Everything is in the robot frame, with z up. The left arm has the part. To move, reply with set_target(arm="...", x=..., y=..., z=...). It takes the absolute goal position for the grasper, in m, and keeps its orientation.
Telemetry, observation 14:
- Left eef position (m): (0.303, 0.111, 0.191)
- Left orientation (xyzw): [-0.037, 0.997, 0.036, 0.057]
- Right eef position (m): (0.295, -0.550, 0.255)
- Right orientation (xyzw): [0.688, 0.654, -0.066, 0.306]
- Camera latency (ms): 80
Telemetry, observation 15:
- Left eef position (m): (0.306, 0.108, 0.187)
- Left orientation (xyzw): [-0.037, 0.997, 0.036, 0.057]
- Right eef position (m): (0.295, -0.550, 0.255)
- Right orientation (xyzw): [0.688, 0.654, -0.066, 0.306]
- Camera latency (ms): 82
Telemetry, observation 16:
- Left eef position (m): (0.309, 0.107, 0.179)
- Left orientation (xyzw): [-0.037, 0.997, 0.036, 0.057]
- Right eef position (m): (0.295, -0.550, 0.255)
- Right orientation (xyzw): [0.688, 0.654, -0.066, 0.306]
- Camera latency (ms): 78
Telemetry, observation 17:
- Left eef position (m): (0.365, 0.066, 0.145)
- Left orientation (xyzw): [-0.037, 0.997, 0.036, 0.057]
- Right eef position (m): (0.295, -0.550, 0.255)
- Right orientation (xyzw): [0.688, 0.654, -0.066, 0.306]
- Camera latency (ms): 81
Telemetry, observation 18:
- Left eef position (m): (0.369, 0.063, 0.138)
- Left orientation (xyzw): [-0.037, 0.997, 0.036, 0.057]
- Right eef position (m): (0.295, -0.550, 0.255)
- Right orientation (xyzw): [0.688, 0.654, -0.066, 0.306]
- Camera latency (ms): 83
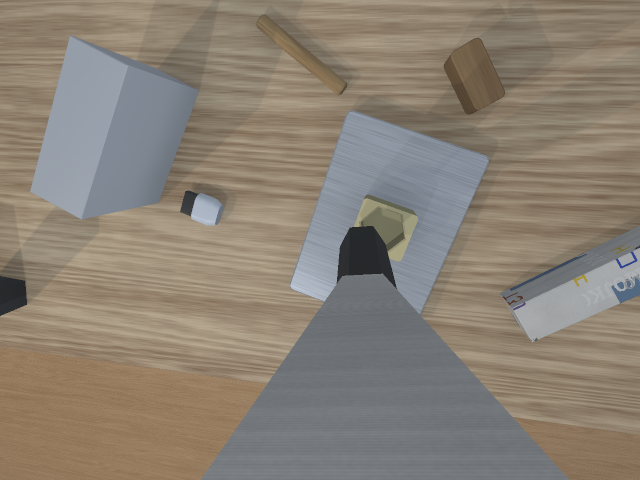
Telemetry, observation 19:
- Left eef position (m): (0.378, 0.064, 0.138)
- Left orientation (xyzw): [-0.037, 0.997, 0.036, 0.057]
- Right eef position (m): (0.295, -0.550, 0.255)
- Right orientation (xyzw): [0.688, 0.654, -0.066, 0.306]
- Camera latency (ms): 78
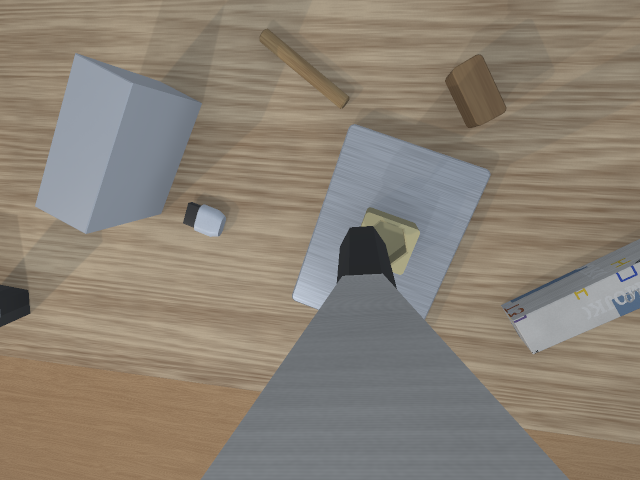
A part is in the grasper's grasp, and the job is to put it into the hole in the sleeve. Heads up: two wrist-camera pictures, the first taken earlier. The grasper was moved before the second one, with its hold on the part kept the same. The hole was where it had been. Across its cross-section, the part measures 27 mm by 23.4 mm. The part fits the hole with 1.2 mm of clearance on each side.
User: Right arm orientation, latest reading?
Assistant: [0.688, 0.654, -0.066, 0.306]

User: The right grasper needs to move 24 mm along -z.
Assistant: set_target(arm="right", x=0.295, y=-0.550, z=0.231)
